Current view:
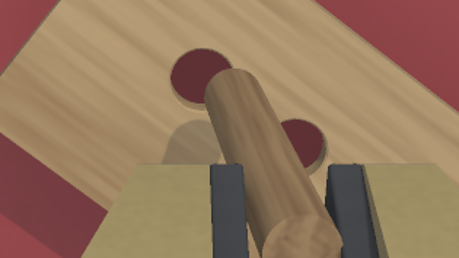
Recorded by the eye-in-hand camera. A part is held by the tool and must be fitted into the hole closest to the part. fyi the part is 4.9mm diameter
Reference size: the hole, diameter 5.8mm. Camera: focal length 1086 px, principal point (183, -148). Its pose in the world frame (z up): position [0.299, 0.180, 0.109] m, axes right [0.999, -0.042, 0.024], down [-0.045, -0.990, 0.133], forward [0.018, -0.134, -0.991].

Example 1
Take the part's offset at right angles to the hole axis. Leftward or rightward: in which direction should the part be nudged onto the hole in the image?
Leftward
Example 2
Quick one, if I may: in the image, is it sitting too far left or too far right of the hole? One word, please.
right
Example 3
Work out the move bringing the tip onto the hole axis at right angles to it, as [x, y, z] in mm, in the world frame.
[-2.4, -1.0, 0.0]
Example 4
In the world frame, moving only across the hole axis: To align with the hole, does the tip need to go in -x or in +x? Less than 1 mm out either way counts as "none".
-x
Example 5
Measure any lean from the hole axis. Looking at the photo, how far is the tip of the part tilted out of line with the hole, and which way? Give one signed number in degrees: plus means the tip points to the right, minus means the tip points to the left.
-5°
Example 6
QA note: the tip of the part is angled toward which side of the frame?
Left
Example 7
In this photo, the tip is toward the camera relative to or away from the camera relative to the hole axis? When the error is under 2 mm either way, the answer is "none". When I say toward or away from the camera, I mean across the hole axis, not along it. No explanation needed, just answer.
none
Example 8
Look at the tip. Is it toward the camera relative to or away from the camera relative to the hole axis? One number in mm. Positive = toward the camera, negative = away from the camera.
+0.8
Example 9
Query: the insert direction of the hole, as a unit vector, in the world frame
[0.00, 0.00, -1.00]
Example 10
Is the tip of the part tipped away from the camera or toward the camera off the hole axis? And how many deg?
0°
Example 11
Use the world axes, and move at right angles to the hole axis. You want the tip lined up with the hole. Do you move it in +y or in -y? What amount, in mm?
-y, 1.0 mm
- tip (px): (233, 96)
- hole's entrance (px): (202, 80)
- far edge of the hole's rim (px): (207, 110)
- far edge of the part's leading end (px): (237, 124)
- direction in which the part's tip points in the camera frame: [-0.10, -0.12, 0.99]
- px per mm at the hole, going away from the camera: 10.6
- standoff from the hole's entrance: 7.1 mm
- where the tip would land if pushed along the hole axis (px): (227, 68)
